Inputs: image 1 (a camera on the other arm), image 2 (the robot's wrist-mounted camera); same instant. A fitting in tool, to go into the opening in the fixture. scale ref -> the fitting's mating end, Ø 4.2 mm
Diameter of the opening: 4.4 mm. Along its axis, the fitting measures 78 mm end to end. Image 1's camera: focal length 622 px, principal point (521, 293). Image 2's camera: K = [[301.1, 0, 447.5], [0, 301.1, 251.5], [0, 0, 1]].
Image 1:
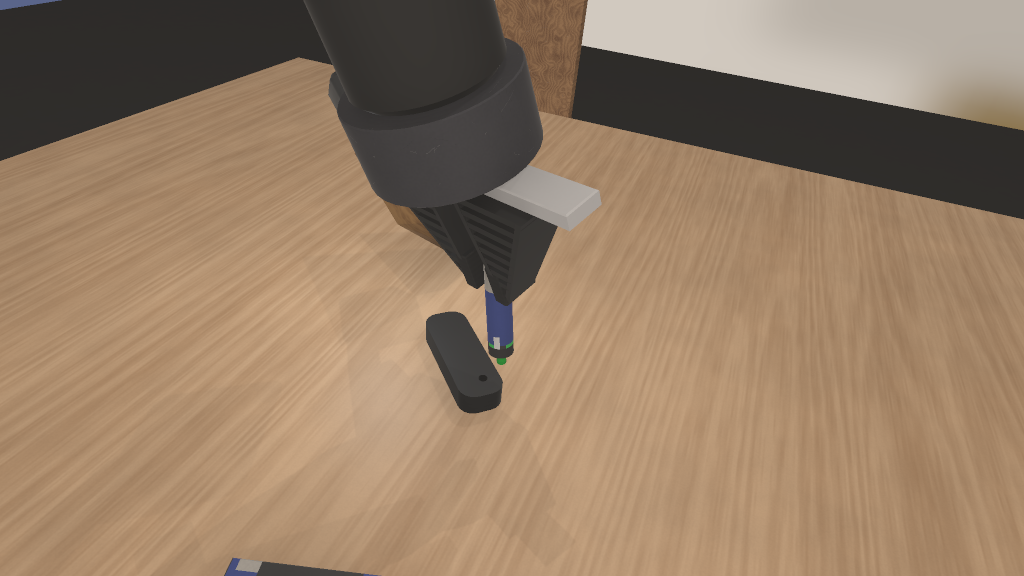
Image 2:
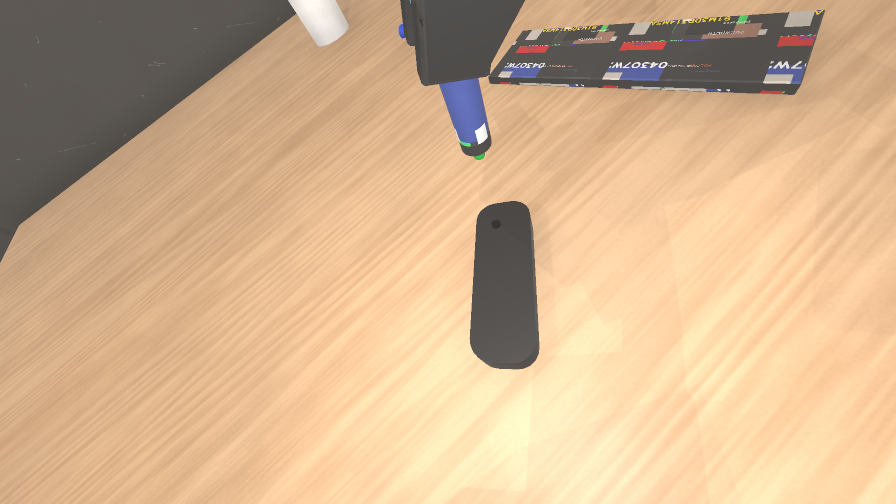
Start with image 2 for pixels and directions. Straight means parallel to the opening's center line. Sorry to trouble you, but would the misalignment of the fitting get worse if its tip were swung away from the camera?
Yes
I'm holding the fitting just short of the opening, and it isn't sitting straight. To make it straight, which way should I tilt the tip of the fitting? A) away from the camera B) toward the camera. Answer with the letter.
B
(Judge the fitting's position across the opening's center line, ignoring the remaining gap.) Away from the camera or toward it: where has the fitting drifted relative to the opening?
Away from it
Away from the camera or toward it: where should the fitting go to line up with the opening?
Toward it
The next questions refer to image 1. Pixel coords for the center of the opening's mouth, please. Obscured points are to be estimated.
(482, 378)
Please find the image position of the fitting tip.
(501, 362)
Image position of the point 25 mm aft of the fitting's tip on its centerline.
(499, 314)
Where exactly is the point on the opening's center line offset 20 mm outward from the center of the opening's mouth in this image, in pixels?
(485, 346)
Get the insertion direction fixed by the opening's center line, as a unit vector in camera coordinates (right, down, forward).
[-0.09, 0.81, 0.58]
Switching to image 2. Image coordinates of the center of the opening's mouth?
(495, 224)
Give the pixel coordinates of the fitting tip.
(479, 155)
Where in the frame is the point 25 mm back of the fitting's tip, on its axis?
(463, 99)
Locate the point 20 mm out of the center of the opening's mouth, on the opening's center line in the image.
(483, 192)
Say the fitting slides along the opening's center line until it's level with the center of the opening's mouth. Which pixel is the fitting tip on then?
(493, 195)
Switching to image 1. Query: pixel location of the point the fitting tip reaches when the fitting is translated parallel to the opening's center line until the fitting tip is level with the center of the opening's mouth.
(497, 399)
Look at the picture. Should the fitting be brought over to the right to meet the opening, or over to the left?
left
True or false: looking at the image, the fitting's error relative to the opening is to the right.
True
